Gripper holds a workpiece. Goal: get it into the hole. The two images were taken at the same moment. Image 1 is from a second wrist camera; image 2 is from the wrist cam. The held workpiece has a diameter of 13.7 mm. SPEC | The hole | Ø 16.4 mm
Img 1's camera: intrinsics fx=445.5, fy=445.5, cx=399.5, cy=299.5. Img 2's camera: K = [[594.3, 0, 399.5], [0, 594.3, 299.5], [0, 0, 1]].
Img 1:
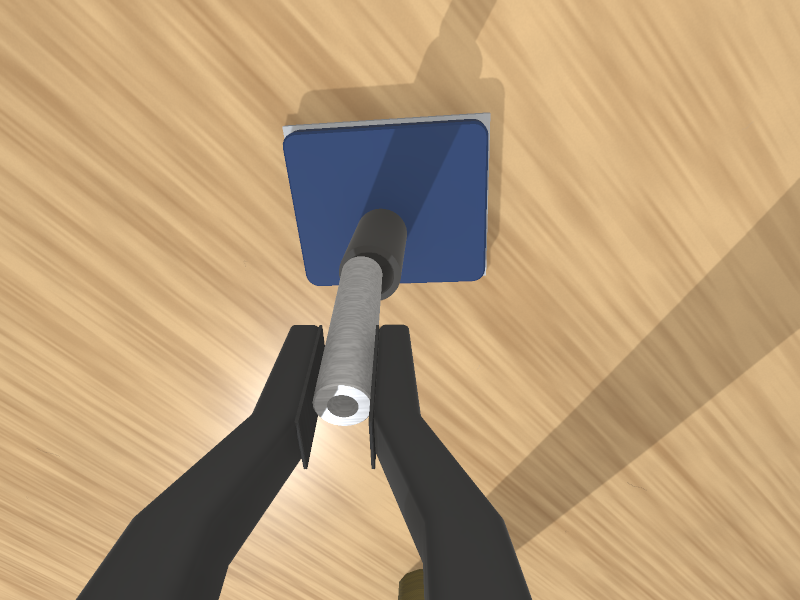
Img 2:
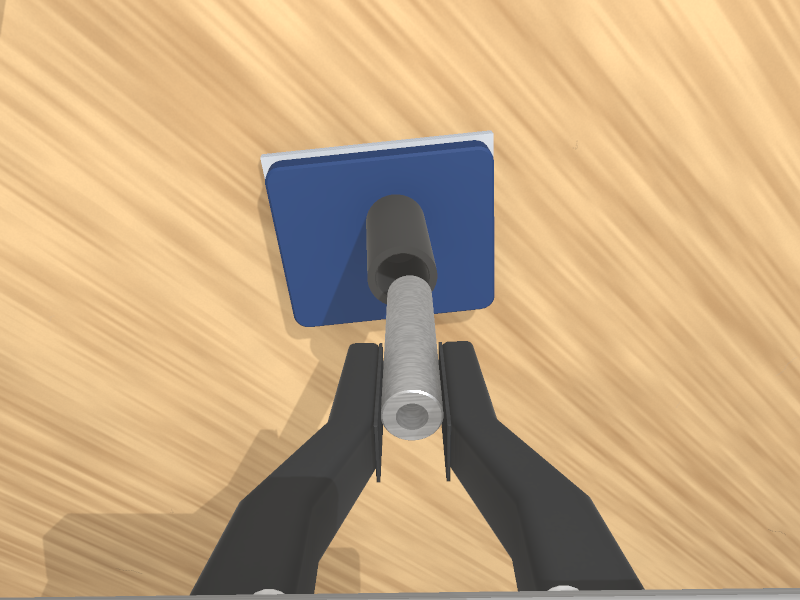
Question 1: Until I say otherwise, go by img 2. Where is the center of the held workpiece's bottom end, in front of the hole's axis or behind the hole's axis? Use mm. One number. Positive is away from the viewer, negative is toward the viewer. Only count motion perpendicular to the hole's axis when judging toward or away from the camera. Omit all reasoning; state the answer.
3

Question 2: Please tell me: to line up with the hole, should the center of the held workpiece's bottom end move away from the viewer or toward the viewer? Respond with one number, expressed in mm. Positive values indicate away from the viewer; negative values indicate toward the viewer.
-3

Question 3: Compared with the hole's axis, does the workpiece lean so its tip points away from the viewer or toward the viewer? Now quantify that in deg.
5° away

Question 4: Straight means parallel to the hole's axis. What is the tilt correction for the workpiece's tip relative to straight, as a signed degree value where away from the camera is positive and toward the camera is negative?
-5°

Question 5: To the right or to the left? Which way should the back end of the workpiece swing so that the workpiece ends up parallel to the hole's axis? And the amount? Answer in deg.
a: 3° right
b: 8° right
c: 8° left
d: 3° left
a

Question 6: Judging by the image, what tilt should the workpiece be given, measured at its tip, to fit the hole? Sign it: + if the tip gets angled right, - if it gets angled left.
-3°
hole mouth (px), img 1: (369, 274)
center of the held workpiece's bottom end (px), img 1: (362, 274)
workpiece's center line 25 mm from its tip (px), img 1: (355, 317)
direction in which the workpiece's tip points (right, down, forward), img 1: [0.00, -0.55, 0.84]
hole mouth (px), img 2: (402, 277)
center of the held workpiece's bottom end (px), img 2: (409, 295)
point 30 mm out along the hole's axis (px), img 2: (409, 331)
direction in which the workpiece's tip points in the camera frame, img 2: [0.01, -0.45, 0.89]
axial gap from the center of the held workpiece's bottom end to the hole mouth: 6 mm
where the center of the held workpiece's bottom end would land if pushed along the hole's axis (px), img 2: (408, 285)
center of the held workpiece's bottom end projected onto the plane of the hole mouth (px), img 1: (364, 266)

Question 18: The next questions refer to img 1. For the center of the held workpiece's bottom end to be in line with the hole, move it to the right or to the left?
right

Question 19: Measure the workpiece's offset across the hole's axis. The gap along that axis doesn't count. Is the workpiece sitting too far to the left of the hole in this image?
Yes

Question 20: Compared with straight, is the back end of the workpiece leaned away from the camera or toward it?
Away from the camera

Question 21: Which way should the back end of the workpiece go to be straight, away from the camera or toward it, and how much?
Toward the camera, 4 degrees.
